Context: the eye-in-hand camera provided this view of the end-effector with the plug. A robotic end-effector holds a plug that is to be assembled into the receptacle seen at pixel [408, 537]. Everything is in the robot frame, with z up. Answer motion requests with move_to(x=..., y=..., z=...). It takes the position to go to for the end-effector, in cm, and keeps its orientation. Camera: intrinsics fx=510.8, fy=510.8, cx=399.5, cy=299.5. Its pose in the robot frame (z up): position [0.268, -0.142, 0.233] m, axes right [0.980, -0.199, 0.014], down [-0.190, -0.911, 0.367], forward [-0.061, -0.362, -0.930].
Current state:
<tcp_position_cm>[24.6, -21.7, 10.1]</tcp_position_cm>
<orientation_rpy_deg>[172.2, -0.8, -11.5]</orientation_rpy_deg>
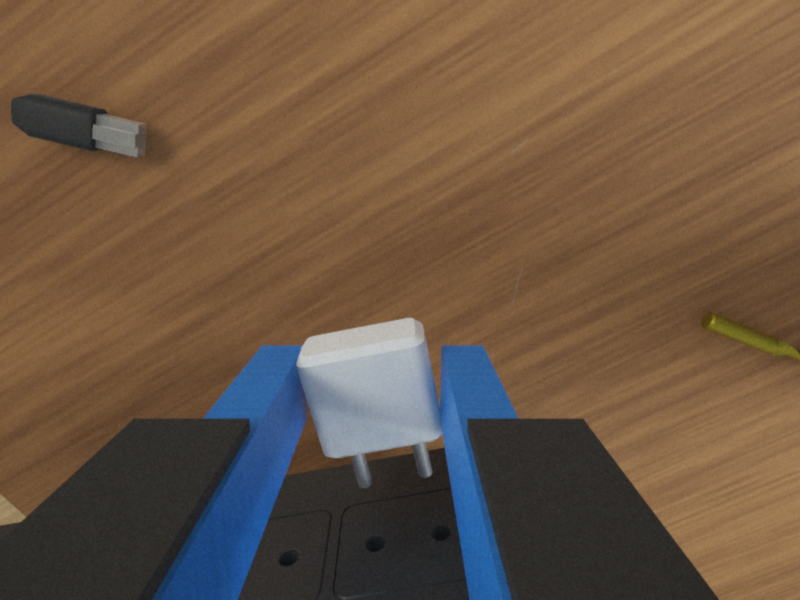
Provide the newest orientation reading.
[172.2, -0.8, -11.5]
